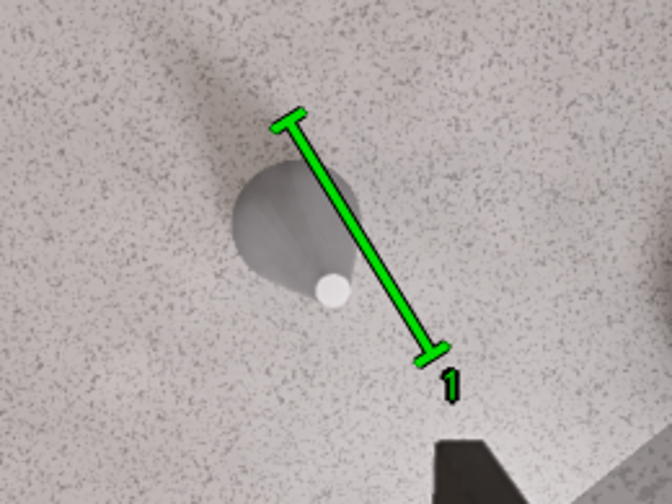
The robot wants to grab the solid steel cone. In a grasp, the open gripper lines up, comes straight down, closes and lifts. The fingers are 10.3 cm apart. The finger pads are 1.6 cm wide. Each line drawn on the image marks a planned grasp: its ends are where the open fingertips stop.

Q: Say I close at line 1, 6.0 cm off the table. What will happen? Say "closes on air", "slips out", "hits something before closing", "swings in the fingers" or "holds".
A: slips out
